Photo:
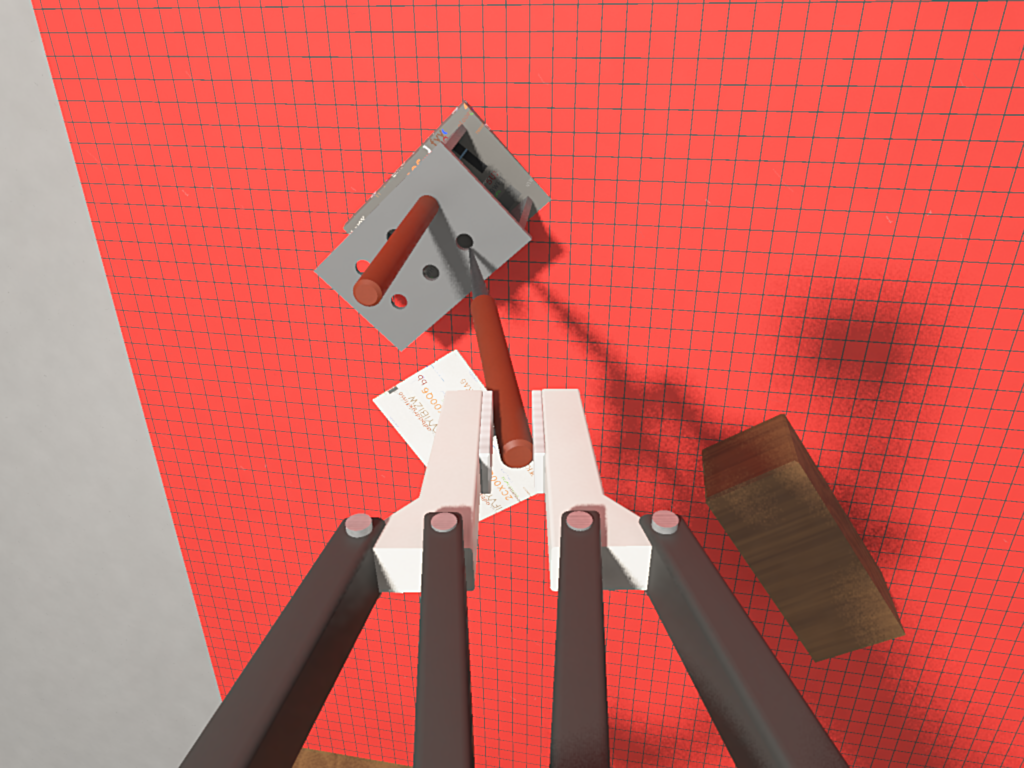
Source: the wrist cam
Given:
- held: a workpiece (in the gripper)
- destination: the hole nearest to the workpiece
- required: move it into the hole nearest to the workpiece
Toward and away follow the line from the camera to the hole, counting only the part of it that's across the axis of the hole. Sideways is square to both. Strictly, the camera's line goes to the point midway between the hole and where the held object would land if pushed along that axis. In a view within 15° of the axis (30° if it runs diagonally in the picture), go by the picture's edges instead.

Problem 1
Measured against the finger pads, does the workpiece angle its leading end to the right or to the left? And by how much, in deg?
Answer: Left, 8°

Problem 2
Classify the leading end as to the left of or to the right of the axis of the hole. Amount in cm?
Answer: Right, 0.29 cm

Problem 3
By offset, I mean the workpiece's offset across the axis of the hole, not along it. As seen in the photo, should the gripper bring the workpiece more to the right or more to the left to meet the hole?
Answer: It should bring it more to the left.

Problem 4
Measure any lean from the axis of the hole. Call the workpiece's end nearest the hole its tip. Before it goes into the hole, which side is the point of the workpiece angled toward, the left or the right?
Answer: It's angled toward the left.

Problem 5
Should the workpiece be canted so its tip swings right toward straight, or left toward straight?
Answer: Right

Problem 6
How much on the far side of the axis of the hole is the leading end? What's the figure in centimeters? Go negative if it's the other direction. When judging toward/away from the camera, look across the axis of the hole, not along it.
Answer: 0.06

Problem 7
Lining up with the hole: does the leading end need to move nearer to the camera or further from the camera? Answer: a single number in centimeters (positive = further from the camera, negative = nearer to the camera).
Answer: -0.06
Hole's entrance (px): (464, 242)
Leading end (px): (470, 248)
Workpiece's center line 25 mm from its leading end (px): (476, 276)
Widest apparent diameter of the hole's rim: 18 px
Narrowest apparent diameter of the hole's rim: 17 px
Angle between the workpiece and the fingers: 8°
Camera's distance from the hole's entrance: 27.2 cm
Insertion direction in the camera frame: [0.12, -0.52, 0.85]
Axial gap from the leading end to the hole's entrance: 0.20 cm
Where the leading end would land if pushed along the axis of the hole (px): (471, 247)
